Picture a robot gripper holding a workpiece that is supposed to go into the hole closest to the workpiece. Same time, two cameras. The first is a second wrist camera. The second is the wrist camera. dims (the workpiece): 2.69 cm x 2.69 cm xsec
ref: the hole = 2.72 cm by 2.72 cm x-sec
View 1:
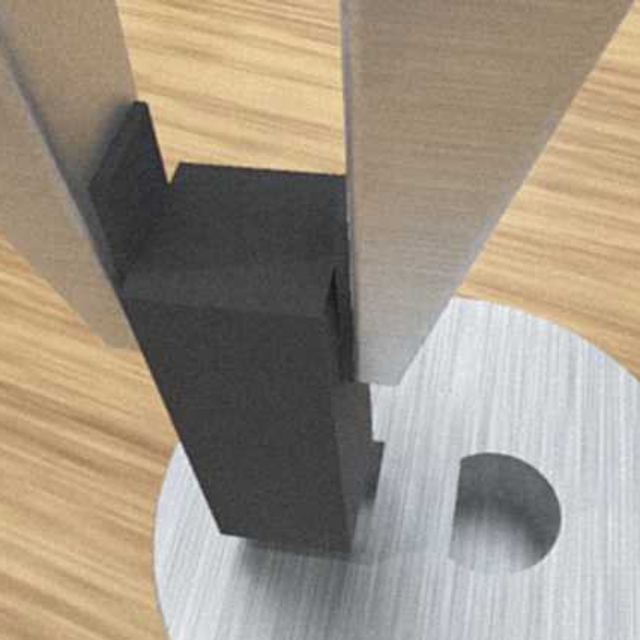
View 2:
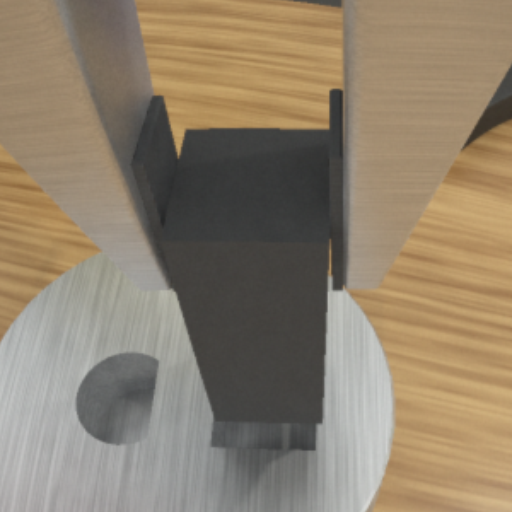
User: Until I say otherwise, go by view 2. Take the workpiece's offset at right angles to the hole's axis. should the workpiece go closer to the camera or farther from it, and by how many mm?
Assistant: closer to the camera, 3.5 mm
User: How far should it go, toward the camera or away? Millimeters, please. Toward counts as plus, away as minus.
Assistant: +3.5 mm
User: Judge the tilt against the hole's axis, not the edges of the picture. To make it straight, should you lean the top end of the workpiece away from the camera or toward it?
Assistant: away
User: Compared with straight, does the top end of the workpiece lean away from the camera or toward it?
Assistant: toward
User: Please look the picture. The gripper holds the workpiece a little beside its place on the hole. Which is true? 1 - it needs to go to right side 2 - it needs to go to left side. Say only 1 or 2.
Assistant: 2
